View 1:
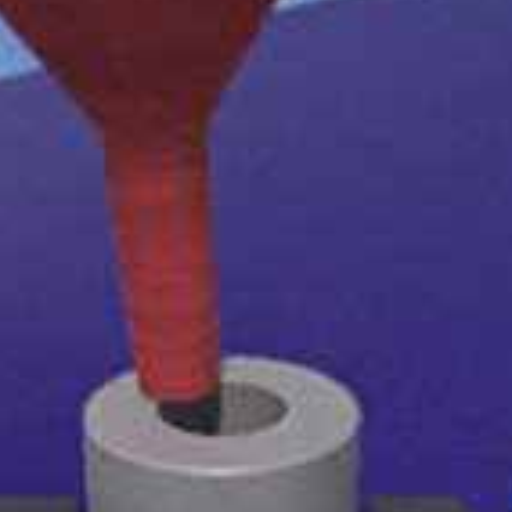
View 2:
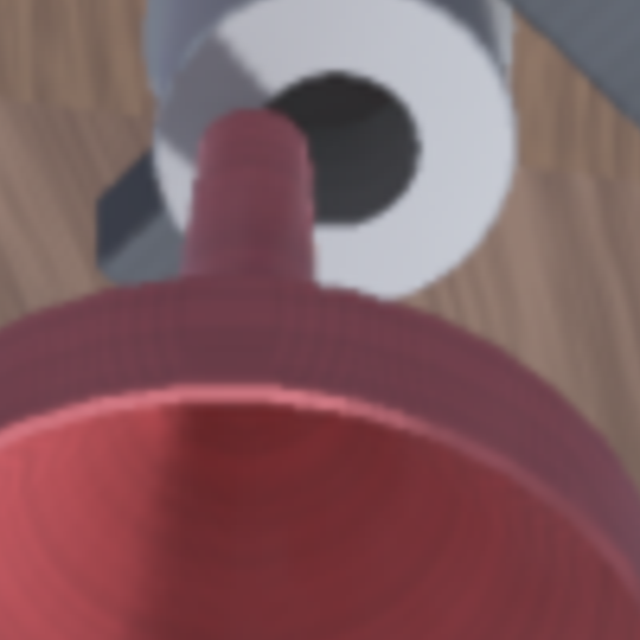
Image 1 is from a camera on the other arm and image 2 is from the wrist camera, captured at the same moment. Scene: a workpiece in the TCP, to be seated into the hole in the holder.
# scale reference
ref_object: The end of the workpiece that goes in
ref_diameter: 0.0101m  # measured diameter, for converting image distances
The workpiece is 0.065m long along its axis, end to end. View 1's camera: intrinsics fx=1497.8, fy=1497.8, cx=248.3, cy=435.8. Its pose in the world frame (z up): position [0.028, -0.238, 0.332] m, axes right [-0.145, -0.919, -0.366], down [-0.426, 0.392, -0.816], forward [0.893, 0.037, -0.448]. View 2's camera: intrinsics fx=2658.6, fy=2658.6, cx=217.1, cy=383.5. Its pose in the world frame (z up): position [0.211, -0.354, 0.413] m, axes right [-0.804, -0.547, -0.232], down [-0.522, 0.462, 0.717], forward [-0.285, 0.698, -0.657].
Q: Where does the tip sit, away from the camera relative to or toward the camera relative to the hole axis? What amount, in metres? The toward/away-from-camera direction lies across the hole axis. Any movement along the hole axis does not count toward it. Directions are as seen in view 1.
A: 0.004 m away
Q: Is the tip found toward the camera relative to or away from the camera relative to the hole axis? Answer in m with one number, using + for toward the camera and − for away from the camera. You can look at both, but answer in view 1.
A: -0.004
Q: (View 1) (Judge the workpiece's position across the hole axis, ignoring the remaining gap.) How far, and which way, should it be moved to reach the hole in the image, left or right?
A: 4 mm right
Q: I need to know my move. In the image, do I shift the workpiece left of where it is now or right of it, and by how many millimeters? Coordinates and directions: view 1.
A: Right of it, 4 mm
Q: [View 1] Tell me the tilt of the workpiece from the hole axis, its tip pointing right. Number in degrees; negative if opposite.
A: 4
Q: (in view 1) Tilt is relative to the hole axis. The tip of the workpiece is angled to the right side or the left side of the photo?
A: It is angled to the right side.
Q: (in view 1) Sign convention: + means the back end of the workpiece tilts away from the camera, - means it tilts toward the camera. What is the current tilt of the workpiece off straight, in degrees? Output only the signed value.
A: -3
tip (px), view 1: (178, 382)
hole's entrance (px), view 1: (222, 408)
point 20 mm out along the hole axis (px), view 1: (220, 206)
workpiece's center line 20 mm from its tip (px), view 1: (159, 187)
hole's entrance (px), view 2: (335, 151)
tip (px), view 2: (252, 156)
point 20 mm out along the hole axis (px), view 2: (342, 277)
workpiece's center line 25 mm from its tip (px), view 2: (246, 346)
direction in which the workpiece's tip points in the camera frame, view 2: [0.03, -0.56, 0.83]
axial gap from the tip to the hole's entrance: 0.001 m
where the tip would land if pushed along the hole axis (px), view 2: (252, 151)
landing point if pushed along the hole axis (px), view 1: (179, 390)
